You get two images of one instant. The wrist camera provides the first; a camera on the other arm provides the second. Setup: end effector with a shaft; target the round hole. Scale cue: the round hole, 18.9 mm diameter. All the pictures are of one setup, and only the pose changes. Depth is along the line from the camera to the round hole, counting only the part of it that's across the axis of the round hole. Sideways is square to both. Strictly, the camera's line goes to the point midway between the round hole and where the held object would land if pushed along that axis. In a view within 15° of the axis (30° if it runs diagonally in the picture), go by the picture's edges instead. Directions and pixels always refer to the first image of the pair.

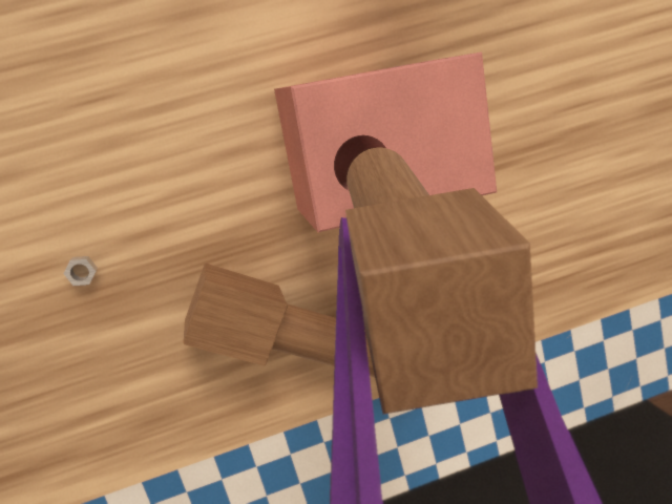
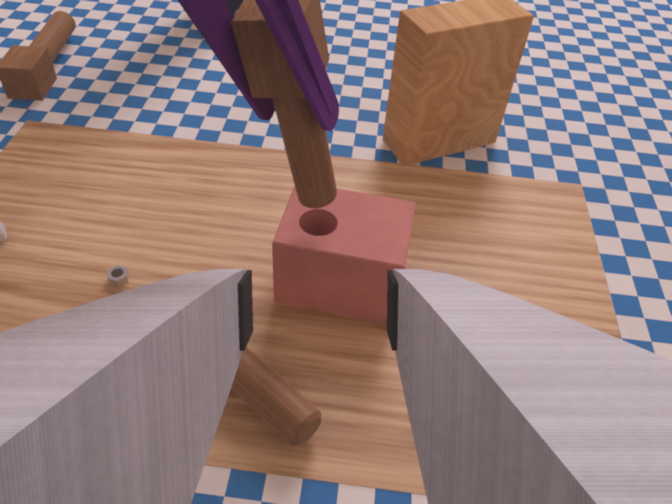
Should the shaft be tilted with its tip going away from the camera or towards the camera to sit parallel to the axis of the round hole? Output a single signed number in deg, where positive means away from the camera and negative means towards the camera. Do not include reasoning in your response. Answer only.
-5

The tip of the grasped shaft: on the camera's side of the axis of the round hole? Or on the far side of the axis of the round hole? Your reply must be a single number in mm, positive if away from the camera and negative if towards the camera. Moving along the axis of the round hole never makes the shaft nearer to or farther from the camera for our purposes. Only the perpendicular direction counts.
+1

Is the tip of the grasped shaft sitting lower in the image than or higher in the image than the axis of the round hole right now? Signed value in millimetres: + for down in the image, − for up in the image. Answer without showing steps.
+2

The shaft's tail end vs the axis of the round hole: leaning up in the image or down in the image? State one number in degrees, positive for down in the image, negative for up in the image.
+10
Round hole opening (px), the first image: [362, 165]

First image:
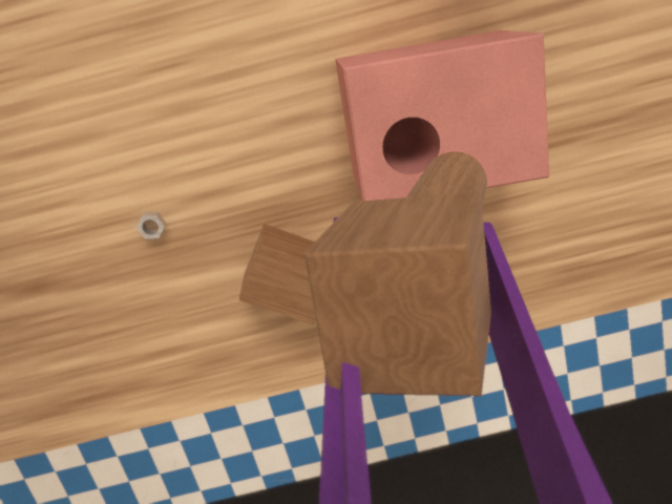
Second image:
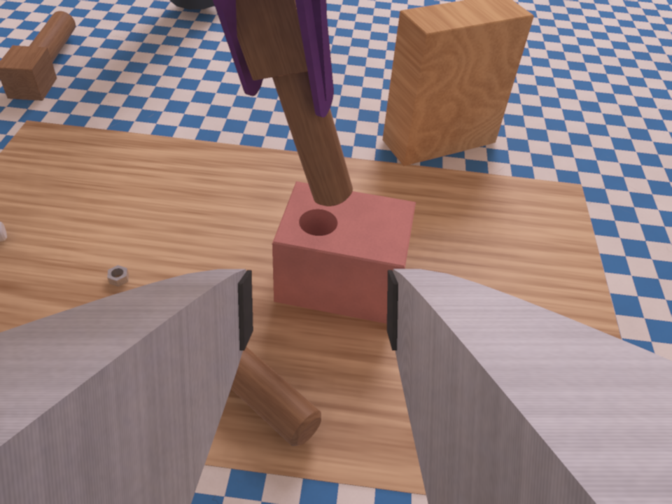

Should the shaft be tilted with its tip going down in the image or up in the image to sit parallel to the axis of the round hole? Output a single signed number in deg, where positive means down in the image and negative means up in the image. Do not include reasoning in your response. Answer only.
-1

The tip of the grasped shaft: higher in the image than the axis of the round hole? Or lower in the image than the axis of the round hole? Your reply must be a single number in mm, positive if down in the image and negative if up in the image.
+6

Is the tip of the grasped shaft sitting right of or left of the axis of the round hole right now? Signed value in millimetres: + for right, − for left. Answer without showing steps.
+9

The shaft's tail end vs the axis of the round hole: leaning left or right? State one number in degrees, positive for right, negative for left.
-19
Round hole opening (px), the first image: [411, 146]

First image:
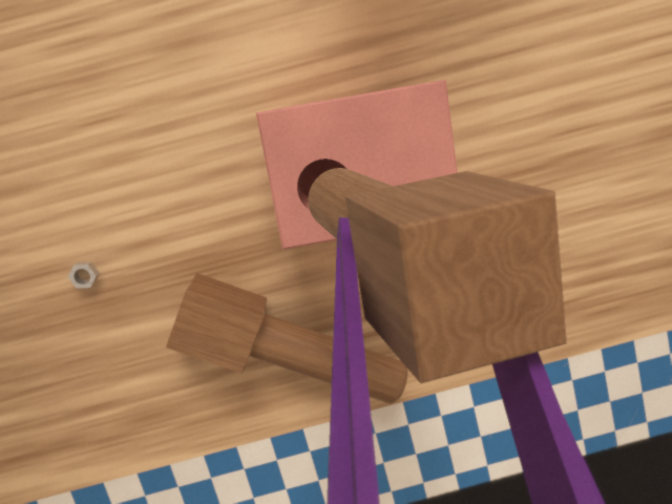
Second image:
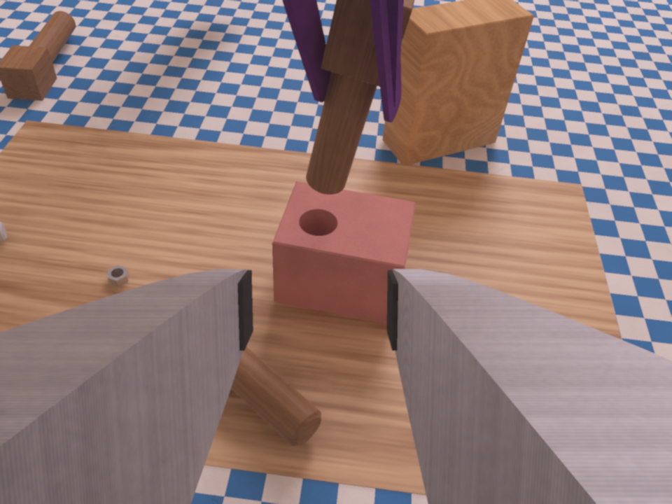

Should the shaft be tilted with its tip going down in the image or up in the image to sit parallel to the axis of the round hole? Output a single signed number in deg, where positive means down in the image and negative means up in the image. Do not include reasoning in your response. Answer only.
0

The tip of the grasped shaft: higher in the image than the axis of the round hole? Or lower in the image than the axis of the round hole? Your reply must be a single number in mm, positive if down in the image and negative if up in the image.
0

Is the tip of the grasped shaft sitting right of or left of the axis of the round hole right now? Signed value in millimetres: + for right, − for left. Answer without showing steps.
+2

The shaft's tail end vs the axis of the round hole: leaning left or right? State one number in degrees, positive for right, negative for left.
+10
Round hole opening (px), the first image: [325, 187]

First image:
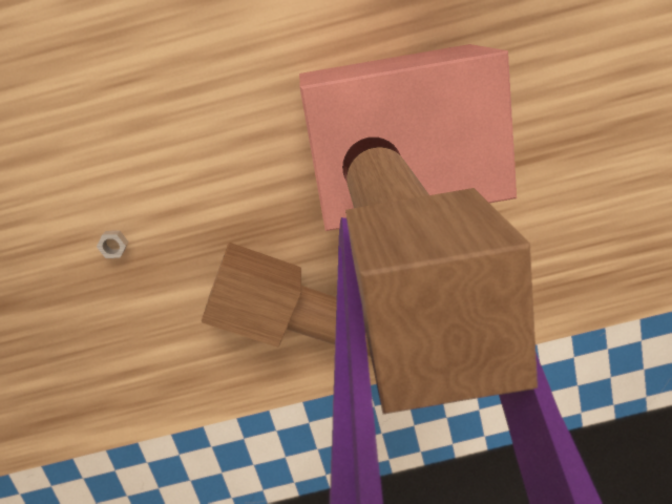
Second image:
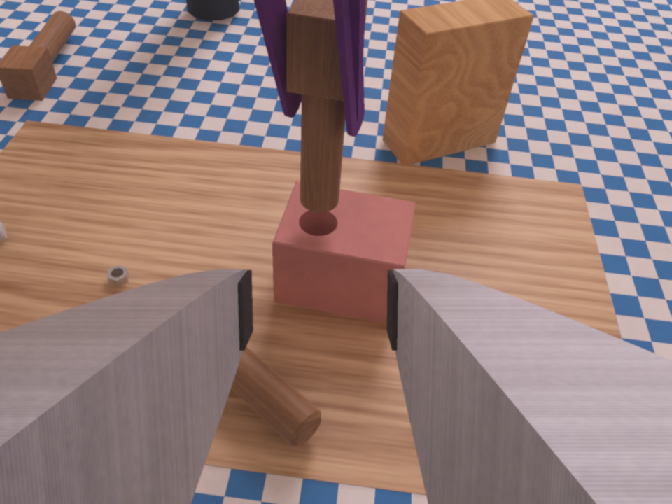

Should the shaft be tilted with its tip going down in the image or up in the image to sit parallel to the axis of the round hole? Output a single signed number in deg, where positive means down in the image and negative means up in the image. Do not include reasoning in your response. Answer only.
0

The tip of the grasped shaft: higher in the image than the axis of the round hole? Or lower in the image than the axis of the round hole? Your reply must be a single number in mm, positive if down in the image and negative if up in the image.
0

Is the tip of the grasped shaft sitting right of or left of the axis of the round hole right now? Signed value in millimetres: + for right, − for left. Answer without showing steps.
0

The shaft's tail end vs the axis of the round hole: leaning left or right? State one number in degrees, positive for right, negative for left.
0
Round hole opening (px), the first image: [372, 166]

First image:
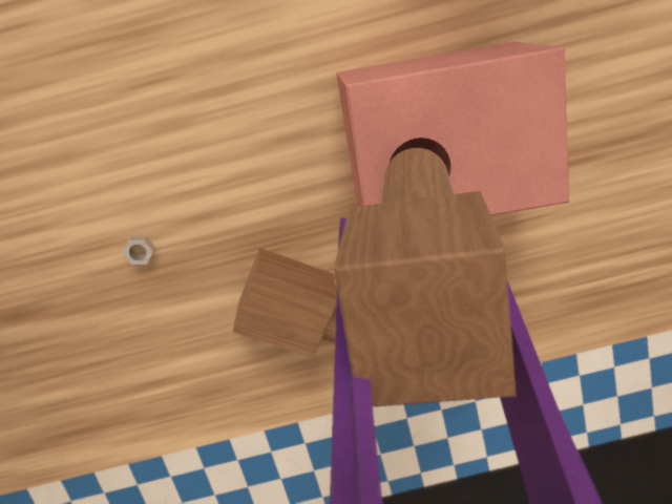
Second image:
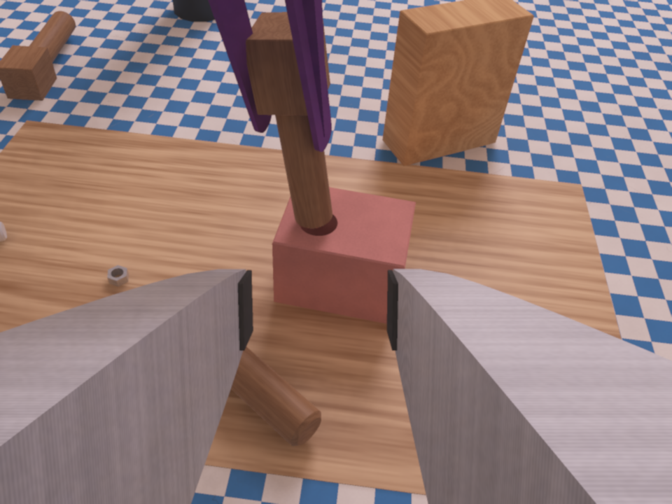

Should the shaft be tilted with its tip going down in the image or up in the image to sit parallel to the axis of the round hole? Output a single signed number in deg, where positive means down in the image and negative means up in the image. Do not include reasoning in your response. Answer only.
0

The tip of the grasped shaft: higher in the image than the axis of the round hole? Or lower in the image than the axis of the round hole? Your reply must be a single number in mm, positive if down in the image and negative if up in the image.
+2

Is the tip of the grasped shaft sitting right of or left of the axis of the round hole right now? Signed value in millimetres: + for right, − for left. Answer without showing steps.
-2

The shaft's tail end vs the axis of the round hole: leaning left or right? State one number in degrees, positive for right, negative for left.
-9
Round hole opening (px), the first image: [419, 169]
